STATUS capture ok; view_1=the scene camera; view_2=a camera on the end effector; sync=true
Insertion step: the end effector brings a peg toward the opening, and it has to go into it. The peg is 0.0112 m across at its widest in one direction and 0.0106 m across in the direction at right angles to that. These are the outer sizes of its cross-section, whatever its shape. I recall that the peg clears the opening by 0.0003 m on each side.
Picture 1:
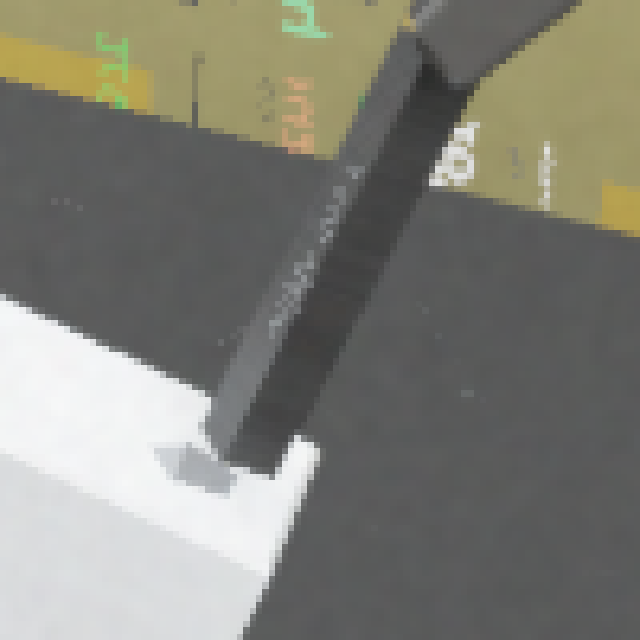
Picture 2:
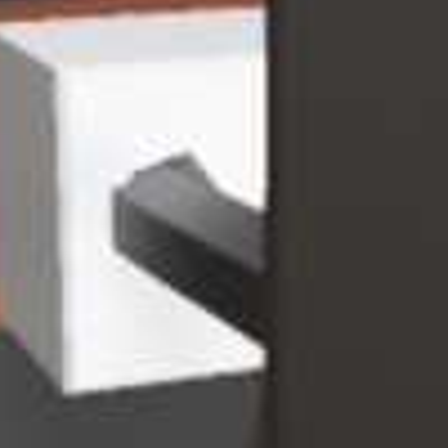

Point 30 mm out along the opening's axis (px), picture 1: (297, 255)

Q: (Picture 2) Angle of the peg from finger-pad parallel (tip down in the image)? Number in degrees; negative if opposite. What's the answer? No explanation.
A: 5
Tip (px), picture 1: (244, 449)
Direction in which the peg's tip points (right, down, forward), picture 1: [-0.44, 0.78, 0.44]
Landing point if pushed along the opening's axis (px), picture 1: (228, 483)
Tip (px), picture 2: (151, 215)

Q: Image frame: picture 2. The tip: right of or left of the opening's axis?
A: Left

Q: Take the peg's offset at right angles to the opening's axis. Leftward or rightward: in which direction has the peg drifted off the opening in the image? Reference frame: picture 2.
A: Leftward

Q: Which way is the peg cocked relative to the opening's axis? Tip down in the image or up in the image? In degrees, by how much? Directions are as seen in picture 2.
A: 4° down

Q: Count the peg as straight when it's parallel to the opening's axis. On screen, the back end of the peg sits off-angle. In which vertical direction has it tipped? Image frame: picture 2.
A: Up
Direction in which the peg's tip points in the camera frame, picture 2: [-0.37, -0.12, 0.92]

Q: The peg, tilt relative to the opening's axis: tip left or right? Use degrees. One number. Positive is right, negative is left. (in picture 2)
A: 1
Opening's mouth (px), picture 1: (195, 468)
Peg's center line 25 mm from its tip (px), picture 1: (331, 278)
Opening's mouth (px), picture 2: (174, 200)
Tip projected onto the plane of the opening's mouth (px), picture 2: (138, 205)

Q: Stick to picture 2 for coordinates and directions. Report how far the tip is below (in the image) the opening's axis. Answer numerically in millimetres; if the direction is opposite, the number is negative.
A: 0.2
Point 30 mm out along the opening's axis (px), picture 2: (270, 266)
